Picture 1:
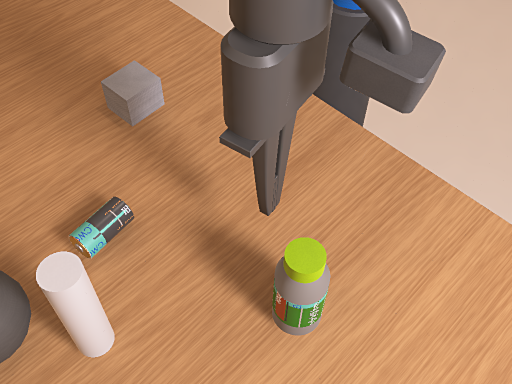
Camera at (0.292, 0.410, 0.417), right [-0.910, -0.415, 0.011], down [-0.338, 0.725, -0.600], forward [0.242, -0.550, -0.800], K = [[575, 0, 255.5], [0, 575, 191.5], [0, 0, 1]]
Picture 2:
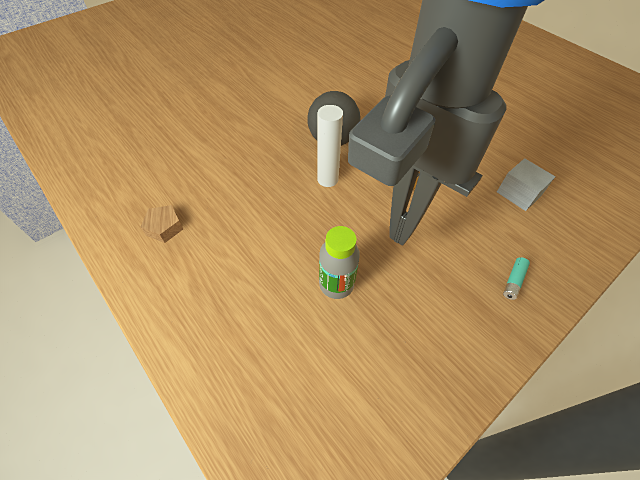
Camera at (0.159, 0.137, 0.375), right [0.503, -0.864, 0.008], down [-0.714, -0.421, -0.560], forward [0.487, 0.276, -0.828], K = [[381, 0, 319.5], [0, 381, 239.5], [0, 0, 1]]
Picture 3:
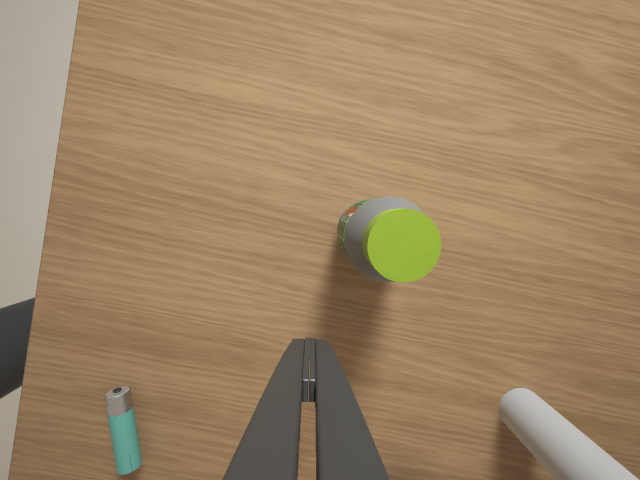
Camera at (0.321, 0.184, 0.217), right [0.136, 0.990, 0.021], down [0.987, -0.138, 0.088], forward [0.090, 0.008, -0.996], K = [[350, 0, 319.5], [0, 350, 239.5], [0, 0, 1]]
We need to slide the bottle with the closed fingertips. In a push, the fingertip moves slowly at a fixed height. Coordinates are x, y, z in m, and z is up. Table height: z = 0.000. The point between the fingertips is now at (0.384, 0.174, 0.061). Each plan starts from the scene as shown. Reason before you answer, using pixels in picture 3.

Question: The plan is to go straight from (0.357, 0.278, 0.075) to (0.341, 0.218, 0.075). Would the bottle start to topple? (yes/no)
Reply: Center of mass: (380, 236)
Path: (546, 263) to (400, 244)
The push is 0.075 m up, and the edge of the base is 0.019 m past the center of mass.
Tipping takes table friction over about 0.3, and most tables have more.
Answer: yes

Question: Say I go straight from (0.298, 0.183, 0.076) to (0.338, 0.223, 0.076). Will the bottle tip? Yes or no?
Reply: Center of mass: (380, 236)
Path: (300, 151) to (411, 236)
The push is 0.076 m up, and the edge of the base is 0.019 m past the center of mass.
Tipping takes table friction over about 0.2, and most tables have more.
Answer: Yes

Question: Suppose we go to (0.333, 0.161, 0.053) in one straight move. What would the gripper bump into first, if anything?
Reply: Path of the gripper's tip: (309, 346) to (266, 240)
Height above the table: 0.061 m to 0.053 m
Nothing is in the way.
Answer: Nothing

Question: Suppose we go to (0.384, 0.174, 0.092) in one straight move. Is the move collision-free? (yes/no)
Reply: Path of the gripper's tip: (309, 346) to (309, 378)
Height above the table: 0.061 m to 0.092 m
Nothing is in the way.
Answer: yes
